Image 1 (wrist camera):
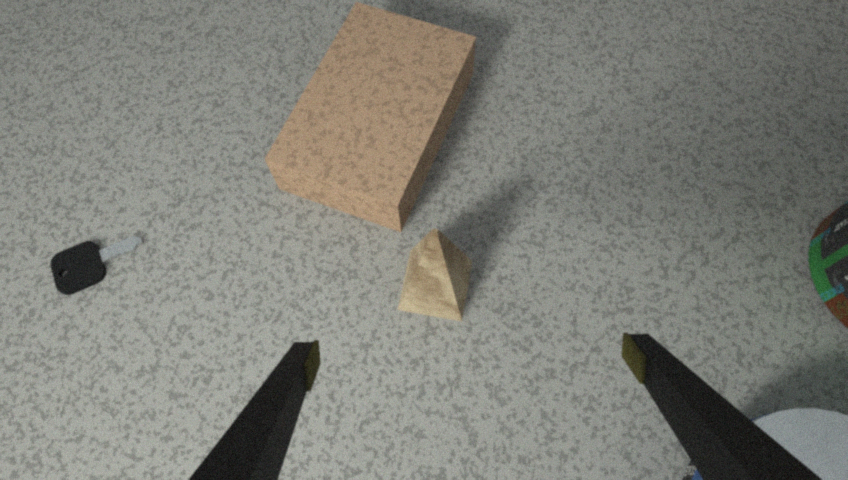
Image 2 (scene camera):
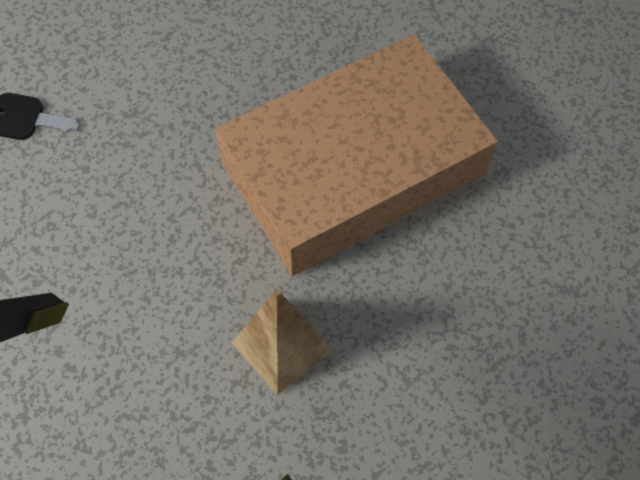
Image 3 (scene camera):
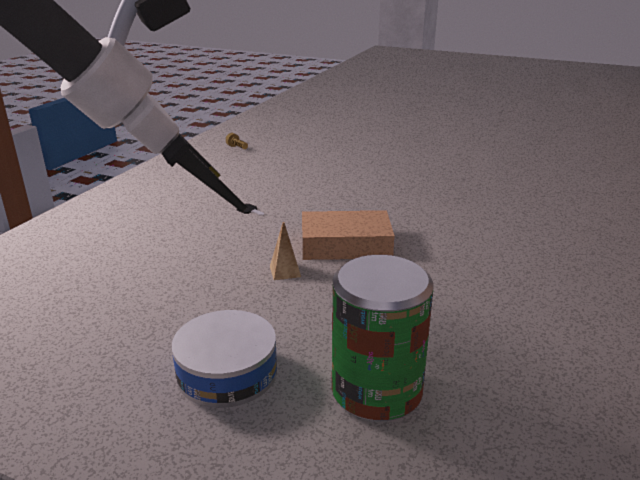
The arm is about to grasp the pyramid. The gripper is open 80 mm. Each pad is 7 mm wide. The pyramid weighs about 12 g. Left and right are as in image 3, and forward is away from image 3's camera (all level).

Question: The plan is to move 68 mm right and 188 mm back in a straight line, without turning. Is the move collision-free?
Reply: Yes.
